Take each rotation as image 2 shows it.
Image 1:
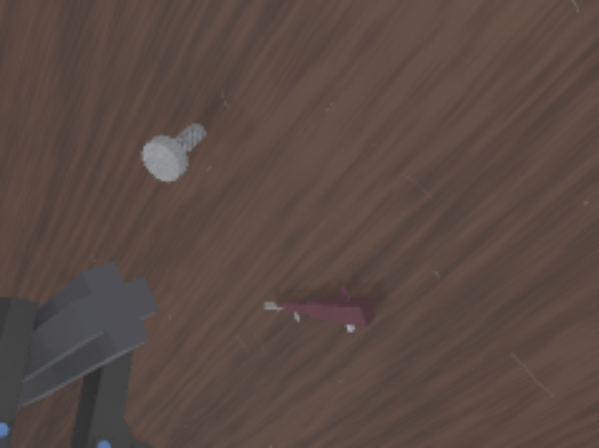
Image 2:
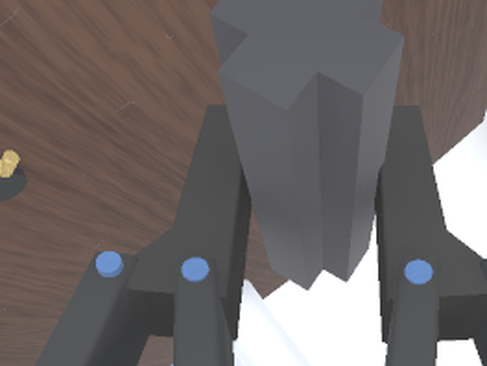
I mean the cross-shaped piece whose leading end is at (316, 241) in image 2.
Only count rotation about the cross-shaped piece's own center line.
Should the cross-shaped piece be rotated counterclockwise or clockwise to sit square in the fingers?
Counterclockwise
